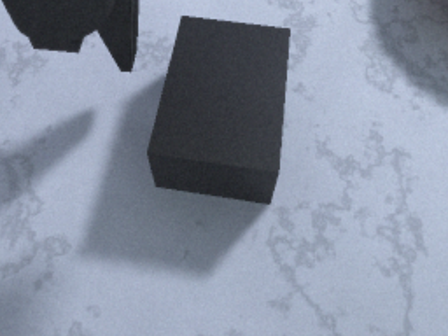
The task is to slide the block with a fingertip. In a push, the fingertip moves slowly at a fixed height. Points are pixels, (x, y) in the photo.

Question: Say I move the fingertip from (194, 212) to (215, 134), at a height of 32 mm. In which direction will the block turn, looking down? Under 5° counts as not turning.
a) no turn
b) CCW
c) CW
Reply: a
